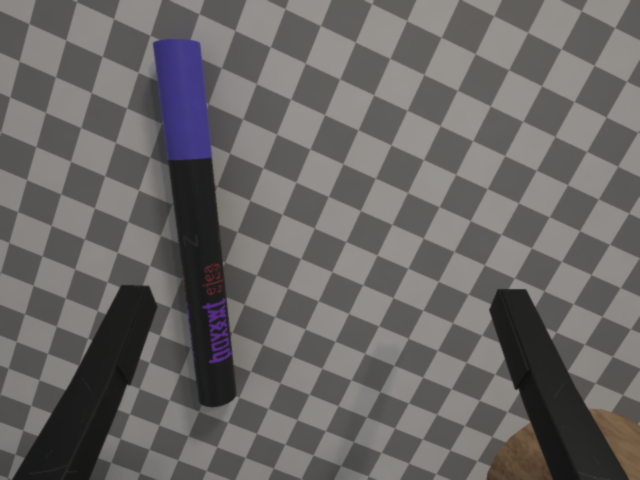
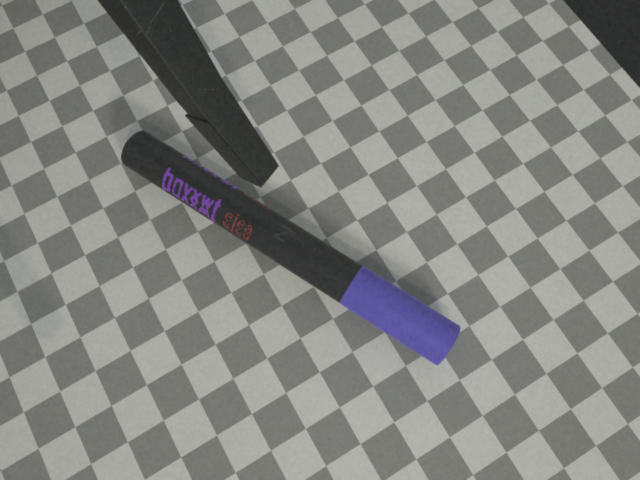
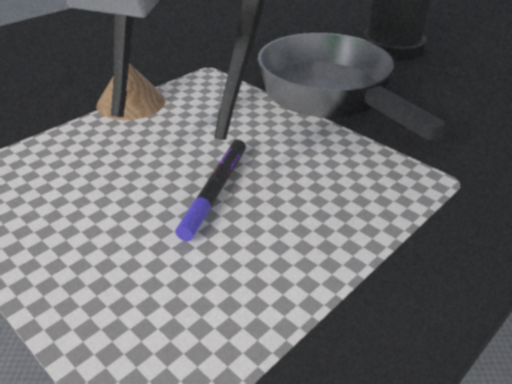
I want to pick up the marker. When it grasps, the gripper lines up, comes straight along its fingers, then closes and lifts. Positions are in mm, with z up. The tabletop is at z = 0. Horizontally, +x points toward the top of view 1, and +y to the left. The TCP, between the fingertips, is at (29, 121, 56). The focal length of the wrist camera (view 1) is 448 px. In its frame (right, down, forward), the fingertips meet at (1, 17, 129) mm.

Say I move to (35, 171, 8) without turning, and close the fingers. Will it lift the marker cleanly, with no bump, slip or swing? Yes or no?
Yes

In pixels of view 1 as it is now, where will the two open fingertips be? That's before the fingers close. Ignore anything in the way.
(70, 237) and (320, 239)
